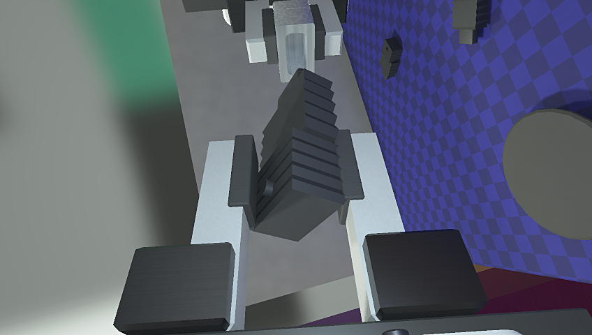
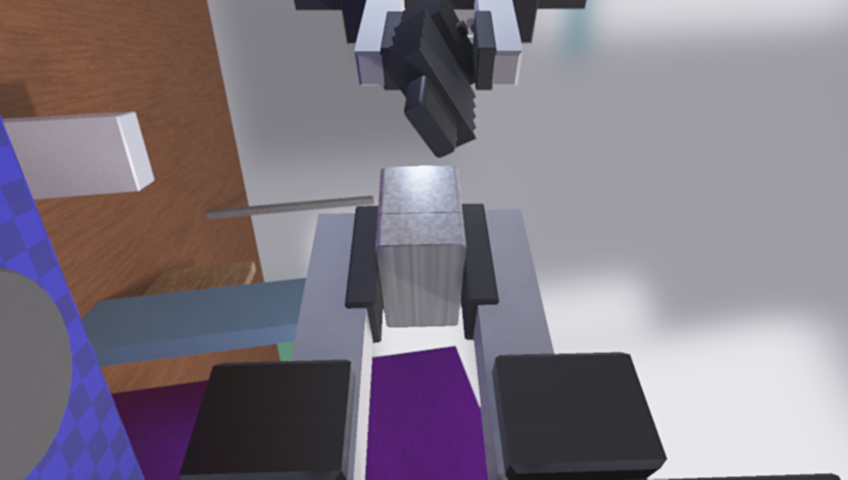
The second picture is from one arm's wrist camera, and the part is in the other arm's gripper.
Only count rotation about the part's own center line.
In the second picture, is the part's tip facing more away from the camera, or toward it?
toward
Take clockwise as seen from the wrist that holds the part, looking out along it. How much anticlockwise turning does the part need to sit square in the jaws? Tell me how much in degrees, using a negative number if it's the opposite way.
31
